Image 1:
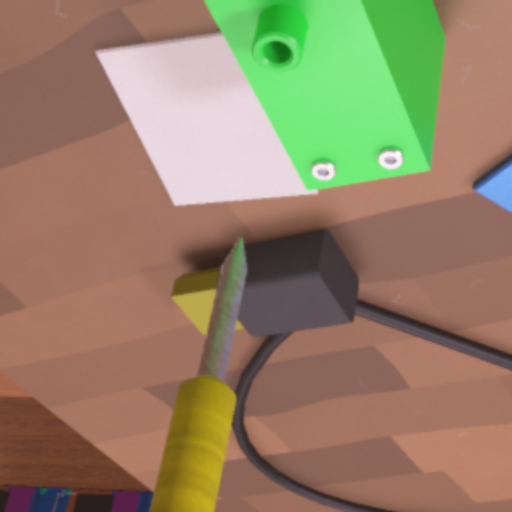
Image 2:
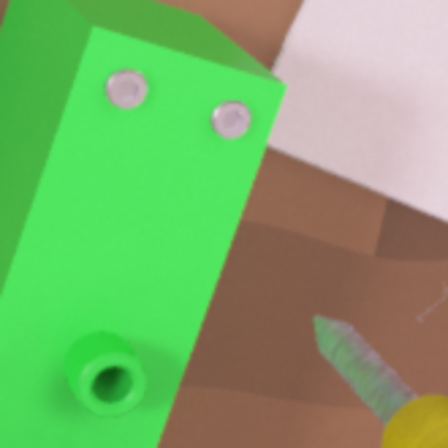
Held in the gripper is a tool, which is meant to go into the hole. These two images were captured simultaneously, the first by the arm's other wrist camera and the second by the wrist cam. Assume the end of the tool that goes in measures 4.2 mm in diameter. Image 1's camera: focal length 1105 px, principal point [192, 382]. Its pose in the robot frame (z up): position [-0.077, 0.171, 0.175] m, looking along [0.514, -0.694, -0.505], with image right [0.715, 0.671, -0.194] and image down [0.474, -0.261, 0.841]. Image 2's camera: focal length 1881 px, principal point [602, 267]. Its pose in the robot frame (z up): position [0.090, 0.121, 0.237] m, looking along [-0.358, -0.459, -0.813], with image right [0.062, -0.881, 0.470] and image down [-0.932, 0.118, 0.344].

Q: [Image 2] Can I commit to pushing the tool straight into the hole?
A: No. Shift the tool 17.8 mm left and 12.8 mm toward the bottom of the picture. Then push it straight in.
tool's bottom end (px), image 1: [240, 238]
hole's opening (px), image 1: [276, 54]
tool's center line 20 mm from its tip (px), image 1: [219, 337]
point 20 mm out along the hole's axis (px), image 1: [255, 147]
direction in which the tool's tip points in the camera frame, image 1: [0.19, -0.84, 0.51]
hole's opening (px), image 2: [113, 386]
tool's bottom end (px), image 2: [316, 317]
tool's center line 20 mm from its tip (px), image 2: [385, 393]
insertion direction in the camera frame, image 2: [-0.47, -0.34, 0.81]
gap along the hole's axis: 20.0 mm
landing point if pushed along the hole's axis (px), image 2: [256, 254]
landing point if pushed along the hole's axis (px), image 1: [260, 149]
